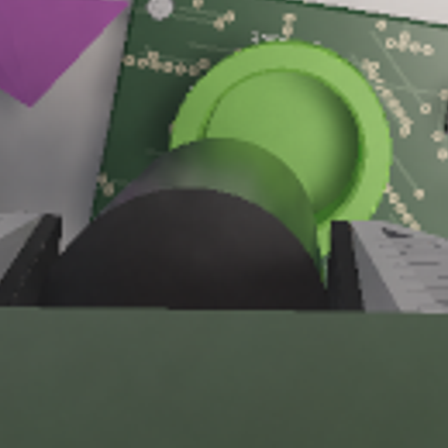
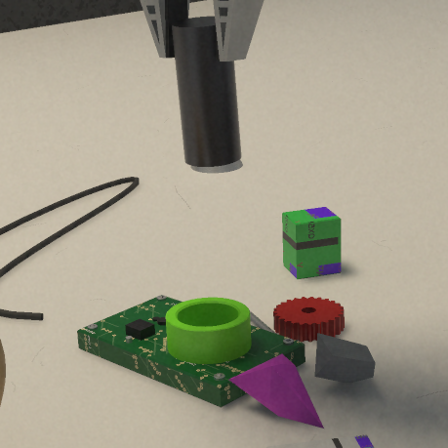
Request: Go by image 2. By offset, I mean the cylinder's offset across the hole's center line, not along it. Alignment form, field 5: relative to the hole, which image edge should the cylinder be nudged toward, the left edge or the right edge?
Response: Left edge
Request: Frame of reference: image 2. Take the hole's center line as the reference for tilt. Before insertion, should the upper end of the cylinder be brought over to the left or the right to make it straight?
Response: right
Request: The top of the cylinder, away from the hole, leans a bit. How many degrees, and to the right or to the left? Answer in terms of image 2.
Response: 2° to the left
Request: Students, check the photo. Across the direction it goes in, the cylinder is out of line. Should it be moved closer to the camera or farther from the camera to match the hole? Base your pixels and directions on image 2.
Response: Farther
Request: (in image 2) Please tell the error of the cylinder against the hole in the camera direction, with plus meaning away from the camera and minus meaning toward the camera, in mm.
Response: -2.2 mm
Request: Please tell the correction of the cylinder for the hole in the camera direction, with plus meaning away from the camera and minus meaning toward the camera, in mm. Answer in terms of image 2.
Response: +2.2 mm
